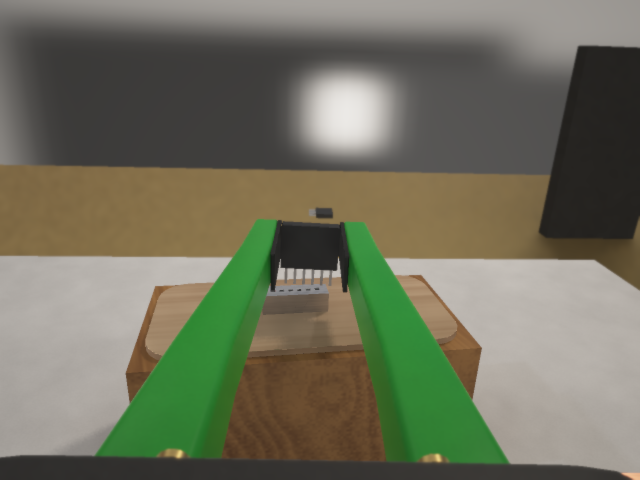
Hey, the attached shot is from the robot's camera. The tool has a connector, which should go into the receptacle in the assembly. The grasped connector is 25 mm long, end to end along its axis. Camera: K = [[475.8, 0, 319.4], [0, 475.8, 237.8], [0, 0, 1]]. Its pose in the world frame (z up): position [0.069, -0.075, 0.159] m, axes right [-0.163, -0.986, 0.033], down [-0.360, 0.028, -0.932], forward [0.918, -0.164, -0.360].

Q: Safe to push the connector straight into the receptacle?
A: Not yet. Tilt the connector's top 2° toward the camera, pivoting on its bottom. Roll it 9° counterclockwise, as seen from its top. Shift the connector 5 mm left and 1 mm toward the camera. Then slide it straight in.
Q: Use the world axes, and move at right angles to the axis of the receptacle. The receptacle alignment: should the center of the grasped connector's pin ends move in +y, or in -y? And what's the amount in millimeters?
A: +y, 5 mm
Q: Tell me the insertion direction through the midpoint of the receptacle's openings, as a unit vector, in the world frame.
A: [0.00, 0.00, -1.00]
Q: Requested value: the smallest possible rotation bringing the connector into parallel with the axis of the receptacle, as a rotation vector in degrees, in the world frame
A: [-2, -2, 0]
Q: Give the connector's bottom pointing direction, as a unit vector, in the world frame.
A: [-0.04, 0.03, -1.00]
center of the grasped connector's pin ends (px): (307,284)
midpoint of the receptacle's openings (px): (294,289)
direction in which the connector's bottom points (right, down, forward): [-0.06, 0.94, 0.32]
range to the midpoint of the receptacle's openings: 19.0 cm
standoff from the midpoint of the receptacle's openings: 2 mm
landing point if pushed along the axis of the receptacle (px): (307,289)
